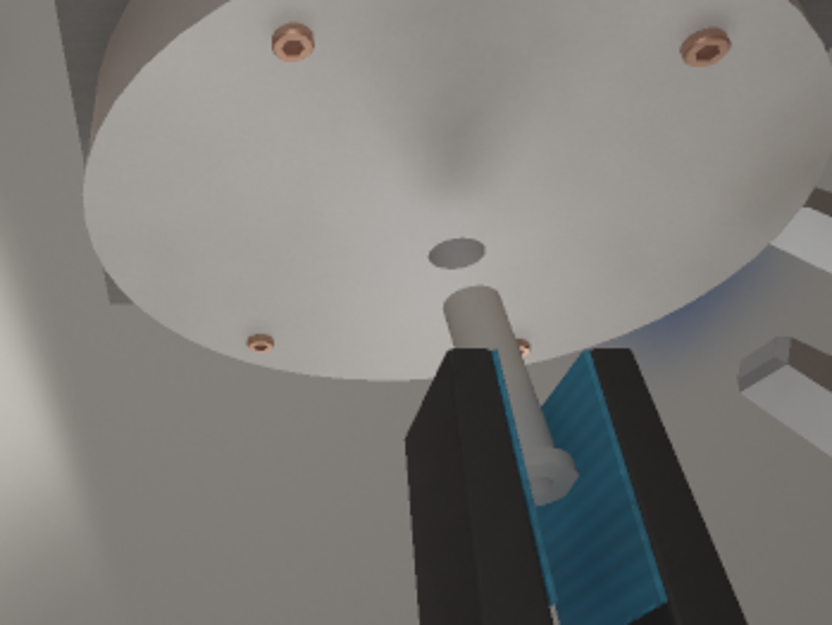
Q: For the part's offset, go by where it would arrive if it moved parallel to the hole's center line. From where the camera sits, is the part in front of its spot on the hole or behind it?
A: in front

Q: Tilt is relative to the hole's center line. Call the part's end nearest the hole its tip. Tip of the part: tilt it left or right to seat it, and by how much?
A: Right by 6°

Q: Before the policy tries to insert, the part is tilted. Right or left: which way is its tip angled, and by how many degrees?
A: Left, 6 degrees

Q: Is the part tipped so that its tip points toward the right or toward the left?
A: Its tip points toward the left.

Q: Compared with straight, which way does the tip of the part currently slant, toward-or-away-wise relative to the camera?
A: Away from the camera

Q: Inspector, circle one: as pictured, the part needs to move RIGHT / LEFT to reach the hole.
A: Left

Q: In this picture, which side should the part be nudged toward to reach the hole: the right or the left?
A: It should be nudged toward the left.
